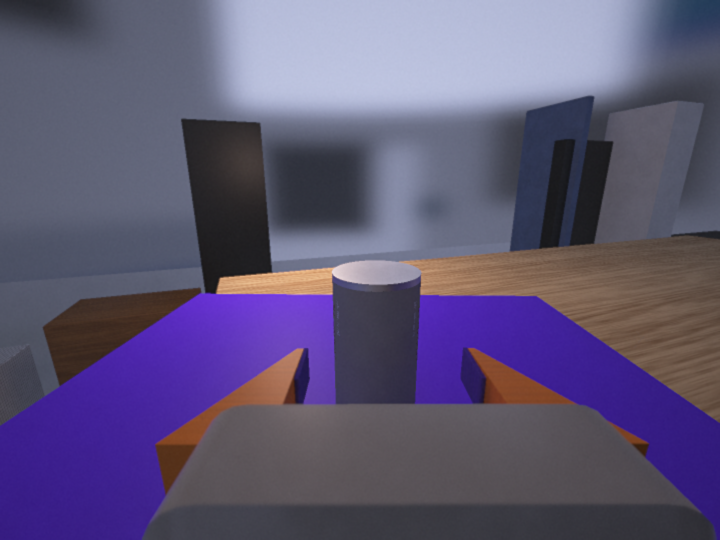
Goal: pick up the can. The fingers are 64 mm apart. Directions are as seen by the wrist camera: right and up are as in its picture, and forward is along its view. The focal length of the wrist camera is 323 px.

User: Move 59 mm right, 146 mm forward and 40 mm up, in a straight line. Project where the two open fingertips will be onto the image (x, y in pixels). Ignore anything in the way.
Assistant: (402, 268) and (476, 268)

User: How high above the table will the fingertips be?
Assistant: 113 mm

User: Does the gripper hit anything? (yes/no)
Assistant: yes

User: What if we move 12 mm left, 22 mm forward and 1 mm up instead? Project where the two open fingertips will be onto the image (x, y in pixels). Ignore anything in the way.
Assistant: (291, 349) and (422, 348)

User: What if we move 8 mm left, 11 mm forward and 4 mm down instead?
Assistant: (296, 365) and (437, 364)

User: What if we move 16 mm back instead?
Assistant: (302, 375) and (474, 375)

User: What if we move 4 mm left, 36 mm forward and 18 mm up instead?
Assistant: (313, 310) and (433, 309)

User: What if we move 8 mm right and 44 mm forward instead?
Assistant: (336, 340) and (451, 340)

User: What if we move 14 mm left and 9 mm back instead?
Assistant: (269, 369) and (431, 369)

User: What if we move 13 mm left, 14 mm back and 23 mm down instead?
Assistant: (269, 436) and (439, 435)
